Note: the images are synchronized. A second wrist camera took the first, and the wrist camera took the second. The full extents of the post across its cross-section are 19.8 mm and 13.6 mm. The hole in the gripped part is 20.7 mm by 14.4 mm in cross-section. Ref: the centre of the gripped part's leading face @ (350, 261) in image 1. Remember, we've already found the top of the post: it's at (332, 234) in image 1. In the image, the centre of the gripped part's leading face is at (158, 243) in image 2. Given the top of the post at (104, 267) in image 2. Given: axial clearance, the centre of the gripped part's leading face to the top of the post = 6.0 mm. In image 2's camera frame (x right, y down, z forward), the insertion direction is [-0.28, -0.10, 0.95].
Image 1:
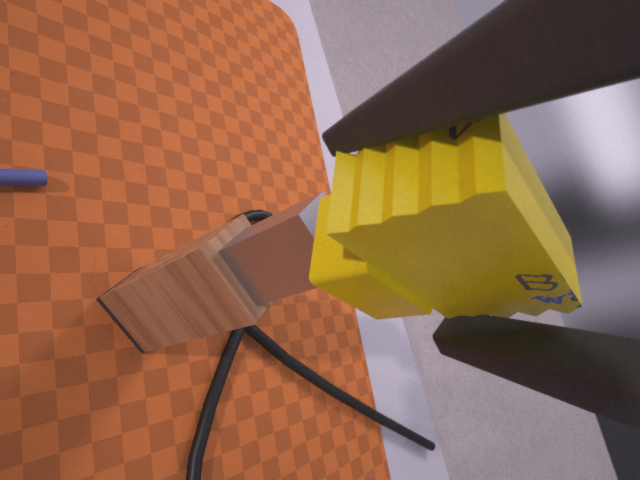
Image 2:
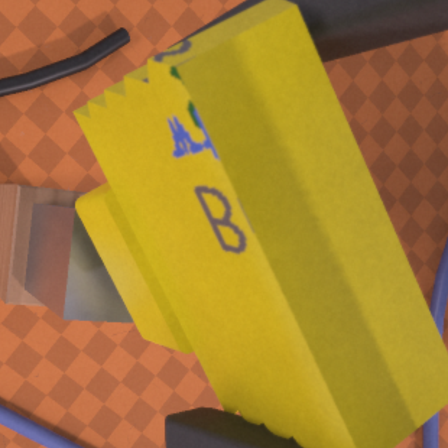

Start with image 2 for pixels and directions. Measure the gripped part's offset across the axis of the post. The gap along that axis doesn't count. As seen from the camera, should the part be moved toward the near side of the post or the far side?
near
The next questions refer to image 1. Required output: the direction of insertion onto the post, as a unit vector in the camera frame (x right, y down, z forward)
[-0.73, 0.28, 0.62]
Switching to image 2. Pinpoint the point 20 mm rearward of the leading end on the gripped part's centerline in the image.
(220, 243)
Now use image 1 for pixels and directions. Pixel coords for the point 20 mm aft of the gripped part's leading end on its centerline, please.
(429, 244)
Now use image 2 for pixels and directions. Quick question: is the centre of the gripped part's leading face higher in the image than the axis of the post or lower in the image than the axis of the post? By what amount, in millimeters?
higher, 6.7 mm
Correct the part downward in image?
Yes
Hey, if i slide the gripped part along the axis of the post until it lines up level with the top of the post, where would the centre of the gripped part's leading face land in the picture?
(145, 240)
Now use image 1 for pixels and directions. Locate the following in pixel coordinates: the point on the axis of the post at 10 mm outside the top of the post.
(363, 222)
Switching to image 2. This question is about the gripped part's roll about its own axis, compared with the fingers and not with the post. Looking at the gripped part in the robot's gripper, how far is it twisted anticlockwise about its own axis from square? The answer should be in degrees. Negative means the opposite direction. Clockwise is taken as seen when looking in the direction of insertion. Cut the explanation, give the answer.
29
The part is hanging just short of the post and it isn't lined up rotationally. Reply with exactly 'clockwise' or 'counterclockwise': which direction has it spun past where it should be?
counterclockwise
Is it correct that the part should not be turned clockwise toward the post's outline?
No
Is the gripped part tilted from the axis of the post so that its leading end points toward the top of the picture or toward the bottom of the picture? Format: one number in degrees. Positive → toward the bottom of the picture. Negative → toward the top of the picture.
6
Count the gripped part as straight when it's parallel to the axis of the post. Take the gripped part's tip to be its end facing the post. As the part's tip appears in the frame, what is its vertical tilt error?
Tip tilted down
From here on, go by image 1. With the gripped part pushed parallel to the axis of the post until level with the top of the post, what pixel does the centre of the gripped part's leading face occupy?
(331, 267)
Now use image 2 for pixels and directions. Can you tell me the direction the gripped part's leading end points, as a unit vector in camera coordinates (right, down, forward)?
[-0.30, 0.00, 0.95]
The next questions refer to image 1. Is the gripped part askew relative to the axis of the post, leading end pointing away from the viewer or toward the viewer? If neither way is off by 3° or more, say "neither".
neither
